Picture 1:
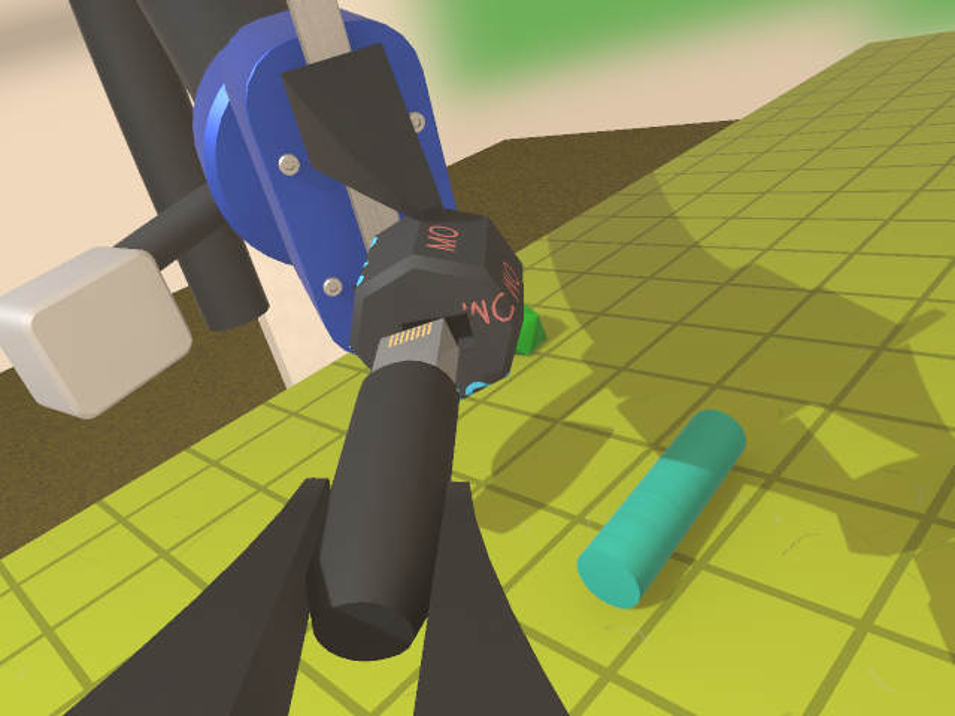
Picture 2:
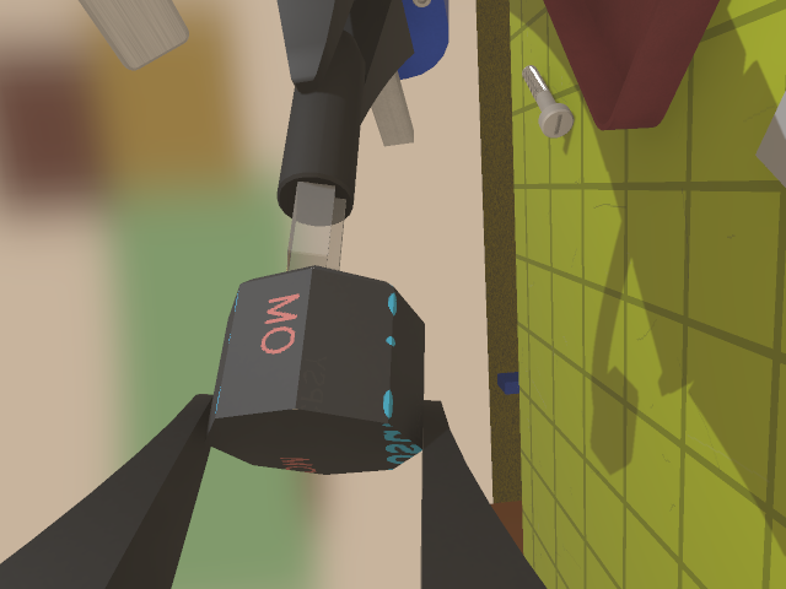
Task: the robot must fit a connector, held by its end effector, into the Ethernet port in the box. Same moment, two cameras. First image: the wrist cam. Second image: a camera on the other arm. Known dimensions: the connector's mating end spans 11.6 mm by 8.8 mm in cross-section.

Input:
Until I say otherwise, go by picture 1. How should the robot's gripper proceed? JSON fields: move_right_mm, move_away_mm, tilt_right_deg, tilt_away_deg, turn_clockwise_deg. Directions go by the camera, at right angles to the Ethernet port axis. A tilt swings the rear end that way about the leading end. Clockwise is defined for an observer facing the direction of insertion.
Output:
{"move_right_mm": 2.9, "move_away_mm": 2.5, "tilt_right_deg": 0, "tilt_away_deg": 0, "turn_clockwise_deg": 11}
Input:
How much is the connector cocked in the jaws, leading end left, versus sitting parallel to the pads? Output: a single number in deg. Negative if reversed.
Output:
0
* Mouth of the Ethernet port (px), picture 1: [438, 334]
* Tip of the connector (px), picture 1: [420, 343]
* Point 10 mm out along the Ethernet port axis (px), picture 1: [433, 367]
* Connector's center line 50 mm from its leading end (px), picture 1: [373, 581]
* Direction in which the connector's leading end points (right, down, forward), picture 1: [0.05, -0.57, 0.82]
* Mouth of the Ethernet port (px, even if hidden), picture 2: [323, 315]
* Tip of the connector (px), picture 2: [306, 272]
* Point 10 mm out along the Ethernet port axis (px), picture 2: [328, 265]
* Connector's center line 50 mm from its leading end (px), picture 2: [331, 71]
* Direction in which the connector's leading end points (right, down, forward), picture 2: [-0.04, 0.86, -0.50]
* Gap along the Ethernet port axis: 0.73 cm
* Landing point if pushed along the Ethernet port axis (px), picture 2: [301, 309]
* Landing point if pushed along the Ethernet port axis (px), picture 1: [424, 320]
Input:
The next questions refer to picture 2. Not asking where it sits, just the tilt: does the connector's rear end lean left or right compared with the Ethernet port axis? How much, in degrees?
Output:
0 degrees
